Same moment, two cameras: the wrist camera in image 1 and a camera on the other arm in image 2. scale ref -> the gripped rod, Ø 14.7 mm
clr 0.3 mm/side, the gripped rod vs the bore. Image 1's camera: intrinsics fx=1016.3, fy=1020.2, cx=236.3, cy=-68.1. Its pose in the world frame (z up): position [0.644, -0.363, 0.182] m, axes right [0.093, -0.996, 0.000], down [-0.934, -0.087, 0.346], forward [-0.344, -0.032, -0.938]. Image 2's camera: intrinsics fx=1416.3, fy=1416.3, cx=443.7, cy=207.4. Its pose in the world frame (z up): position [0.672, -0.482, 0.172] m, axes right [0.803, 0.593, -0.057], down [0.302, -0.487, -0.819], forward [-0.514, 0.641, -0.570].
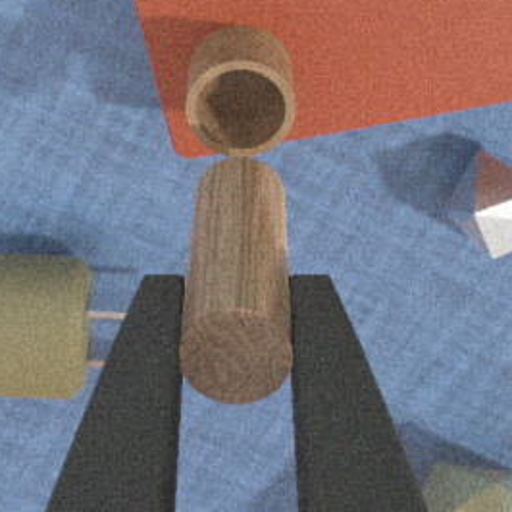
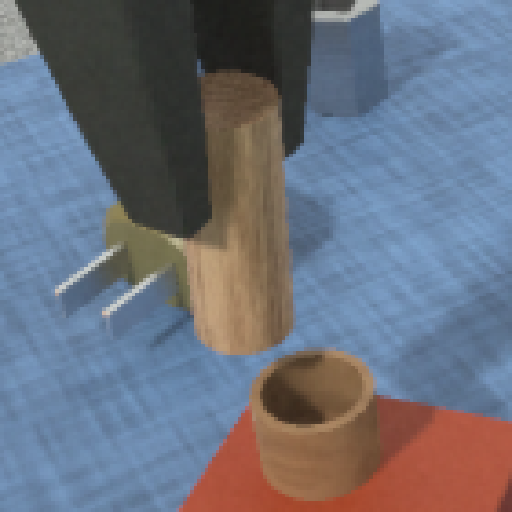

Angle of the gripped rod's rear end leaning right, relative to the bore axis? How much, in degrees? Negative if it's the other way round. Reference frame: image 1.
-1.0

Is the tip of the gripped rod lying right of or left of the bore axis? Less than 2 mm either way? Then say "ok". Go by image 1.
ok

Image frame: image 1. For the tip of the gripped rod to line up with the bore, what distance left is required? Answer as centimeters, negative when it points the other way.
0.0

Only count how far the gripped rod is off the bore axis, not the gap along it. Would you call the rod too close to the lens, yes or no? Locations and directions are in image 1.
No

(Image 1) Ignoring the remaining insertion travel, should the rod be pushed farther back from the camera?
No.

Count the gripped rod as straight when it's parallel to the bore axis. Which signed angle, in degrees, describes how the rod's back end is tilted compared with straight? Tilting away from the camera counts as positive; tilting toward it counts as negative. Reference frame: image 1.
-3.8°
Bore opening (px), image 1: (240,110)
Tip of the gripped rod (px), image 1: (239,196)
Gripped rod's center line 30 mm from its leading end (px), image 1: (236,314)
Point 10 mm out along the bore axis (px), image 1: (240,142)
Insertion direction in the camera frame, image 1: [0.00, -0.35, 0.94]
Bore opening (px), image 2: (312,389)
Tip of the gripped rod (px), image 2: (244,321)
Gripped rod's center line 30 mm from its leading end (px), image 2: (228,153)
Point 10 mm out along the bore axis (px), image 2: (304,337)
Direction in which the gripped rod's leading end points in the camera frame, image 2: [-0.01, 0.81, 0.59]
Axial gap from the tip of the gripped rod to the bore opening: 0.9 cm
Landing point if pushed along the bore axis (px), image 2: (252,365)
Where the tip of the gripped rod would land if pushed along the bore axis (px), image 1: (239,167)

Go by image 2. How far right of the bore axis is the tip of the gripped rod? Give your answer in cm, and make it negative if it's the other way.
-0.8

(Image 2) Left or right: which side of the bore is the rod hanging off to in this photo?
left
